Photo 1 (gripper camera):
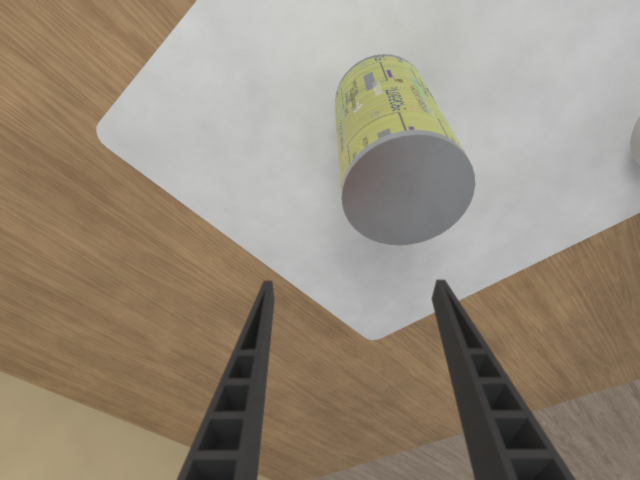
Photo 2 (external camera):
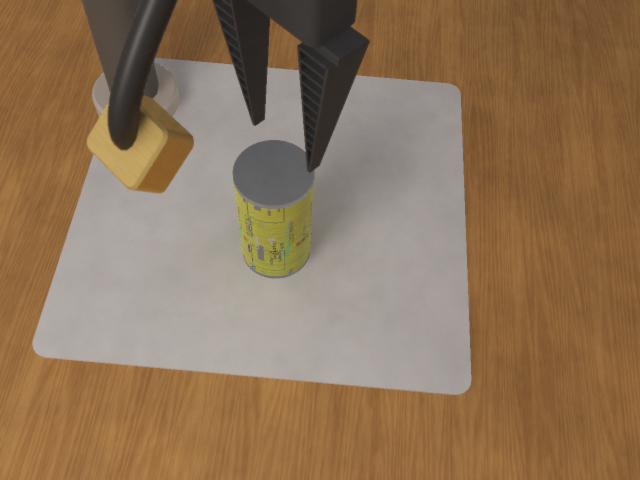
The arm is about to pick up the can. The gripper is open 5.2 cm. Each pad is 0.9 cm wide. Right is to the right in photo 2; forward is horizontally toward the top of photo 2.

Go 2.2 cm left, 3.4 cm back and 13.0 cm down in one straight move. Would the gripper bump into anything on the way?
No.
